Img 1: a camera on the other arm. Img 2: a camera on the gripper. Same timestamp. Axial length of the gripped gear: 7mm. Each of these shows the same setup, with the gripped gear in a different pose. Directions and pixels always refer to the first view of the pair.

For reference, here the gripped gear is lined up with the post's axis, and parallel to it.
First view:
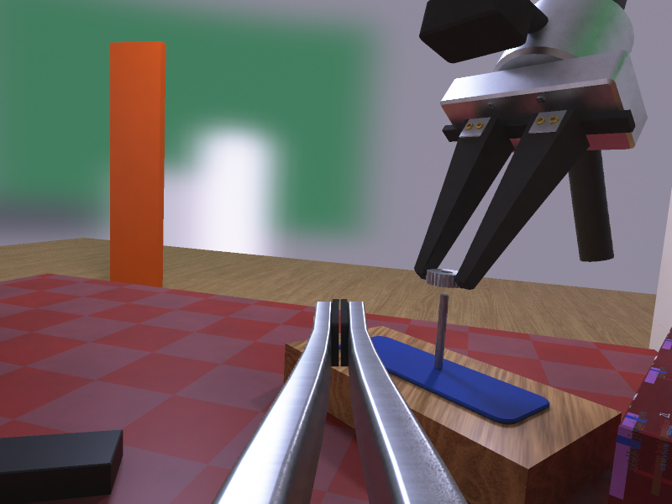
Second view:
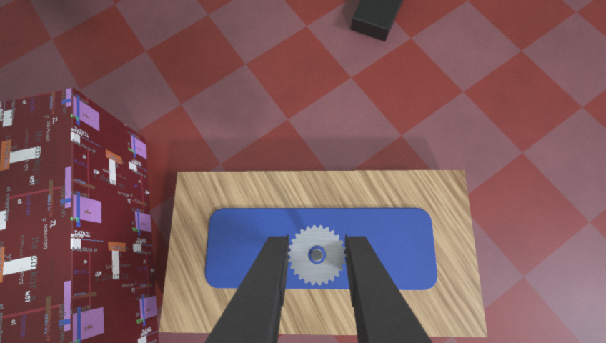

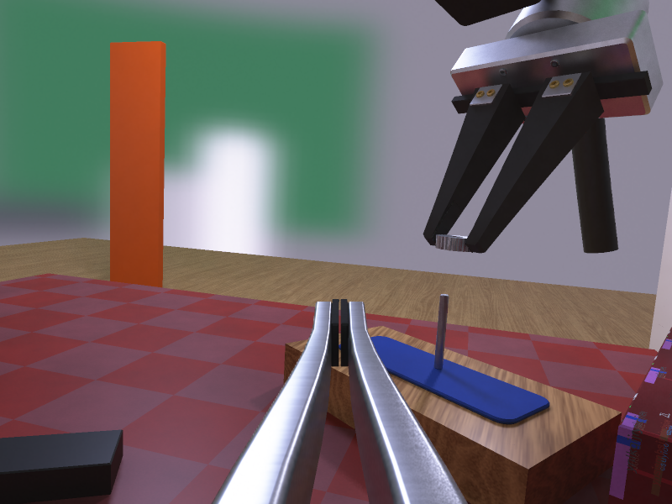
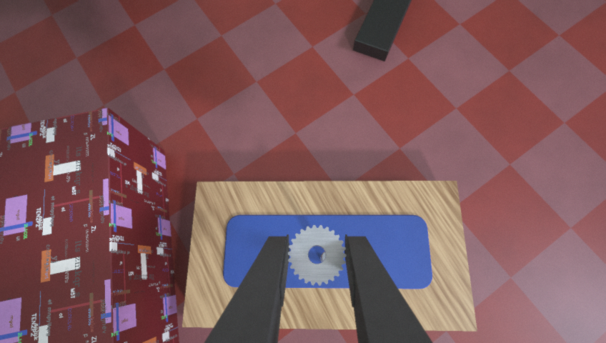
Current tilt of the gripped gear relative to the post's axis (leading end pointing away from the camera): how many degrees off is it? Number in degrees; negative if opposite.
-1
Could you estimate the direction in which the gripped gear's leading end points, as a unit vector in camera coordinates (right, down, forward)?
[-0.07, 0.99, 0.12]
